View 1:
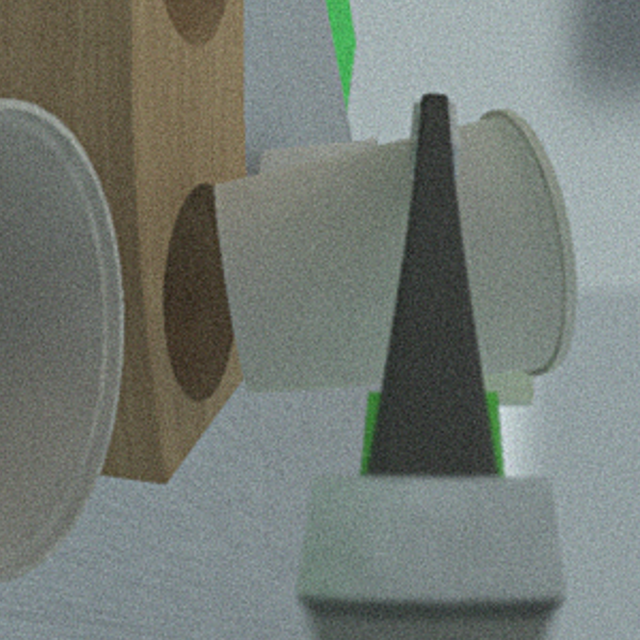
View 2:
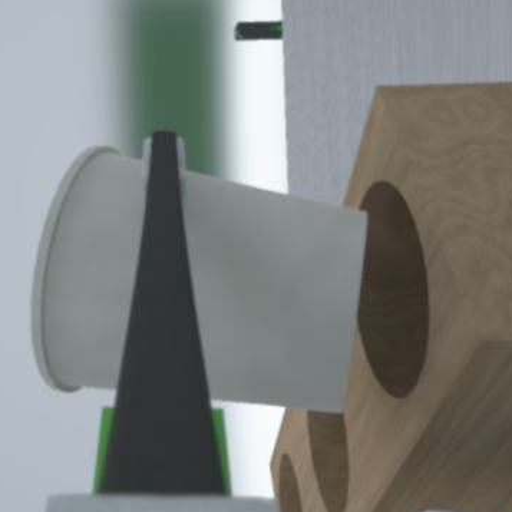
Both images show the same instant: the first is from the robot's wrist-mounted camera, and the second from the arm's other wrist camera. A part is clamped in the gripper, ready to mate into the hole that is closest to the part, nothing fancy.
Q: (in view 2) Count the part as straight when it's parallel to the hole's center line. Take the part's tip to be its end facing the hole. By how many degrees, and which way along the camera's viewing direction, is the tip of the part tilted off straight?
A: 15° toward the camera
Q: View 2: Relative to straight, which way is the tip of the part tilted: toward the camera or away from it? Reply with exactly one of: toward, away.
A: toward
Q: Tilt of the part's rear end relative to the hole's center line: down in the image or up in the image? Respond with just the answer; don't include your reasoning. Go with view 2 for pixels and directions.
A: up
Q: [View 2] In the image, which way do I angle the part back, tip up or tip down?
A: Tip up
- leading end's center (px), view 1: (231, 289)
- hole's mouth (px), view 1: (205, 292)
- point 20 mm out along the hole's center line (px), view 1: (306, 297)
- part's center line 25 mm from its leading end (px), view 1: (362, 269)
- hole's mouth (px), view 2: (384, 287)
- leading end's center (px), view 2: (354, 310)
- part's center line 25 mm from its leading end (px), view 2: (228, 290)
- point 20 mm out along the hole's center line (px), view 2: (284, 290)
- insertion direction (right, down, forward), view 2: [1.00, -0.03, 0.02]
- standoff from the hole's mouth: 7 mm
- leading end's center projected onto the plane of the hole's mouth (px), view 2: (387, 309)
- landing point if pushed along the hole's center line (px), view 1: (198, 288)
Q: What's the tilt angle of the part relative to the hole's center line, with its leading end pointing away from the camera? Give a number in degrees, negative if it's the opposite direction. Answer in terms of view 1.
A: -16
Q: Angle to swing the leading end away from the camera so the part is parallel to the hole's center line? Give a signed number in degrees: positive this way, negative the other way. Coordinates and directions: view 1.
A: +16
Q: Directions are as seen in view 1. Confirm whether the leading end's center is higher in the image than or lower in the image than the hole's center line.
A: higher
